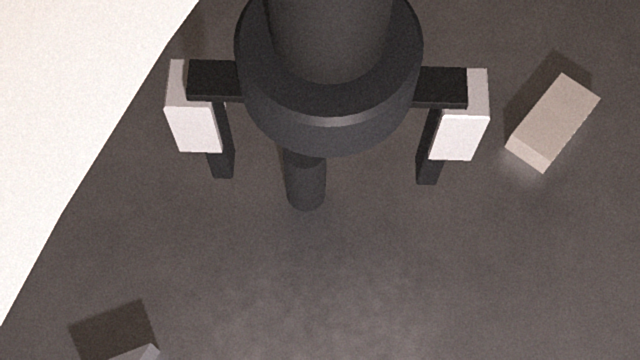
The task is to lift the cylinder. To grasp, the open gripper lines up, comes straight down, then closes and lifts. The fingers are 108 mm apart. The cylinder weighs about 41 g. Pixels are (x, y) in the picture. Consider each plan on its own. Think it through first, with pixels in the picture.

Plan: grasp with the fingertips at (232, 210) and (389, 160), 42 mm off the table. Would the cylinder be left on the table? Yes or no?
Way in: clear.
The fingers overlap it by 34 mm from their tips.
Width at the pads: 26 mm
Once gripped, the pads press on it about 10° from head-on.
Weight: about 41 g
Center of mass: (305, 172), 9 mm horizontally from the middle of where it's gripped
The pads can hold that.
Answer: No

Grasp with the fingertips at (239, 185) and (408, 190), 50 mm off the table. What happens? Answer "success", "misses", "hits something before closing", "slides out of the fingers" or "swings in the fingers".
Way in: clear.
The fingers overlap it by 26 mm from their tips.
They meet a corner or a slope.
That's too steep for friction to hold.
Answer: slides out of the fingers

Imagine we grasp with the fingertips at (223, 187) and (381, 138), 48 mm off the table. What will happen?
Way in: clear.
The fingers overlap it by 28 mm from their tips.
Width at the pads: 27 mm
Once gripped, the pads press on it head-on.
Weight: about 41 g
Center of mass: (305, 172), 3 mm horizontally from the middle of where it's gripped
The pads can hold that.
Answer: It's held firmly, and lifts cleanly.

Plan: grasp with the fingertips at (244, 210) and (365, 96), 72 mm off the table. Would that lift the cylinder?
Way in: clear.
The fingers overlap it by 4 mm from their tips.
Width at the pads: 27 mm
Once gripped, the pads press on it head-on.
Weight: about 41 g
Center of mass: (305, 172), 1 mm horizontally from the middle of where it's gripped
The pads can hold that.
Answer: Yes

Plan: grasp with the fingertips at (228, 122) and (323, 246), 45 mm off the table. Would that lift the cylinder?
Way in: clear.
The fingers overlap it by 31 mm from their tips.
They only catch its edge, so the first finger pushes it aside.
Answer: No.
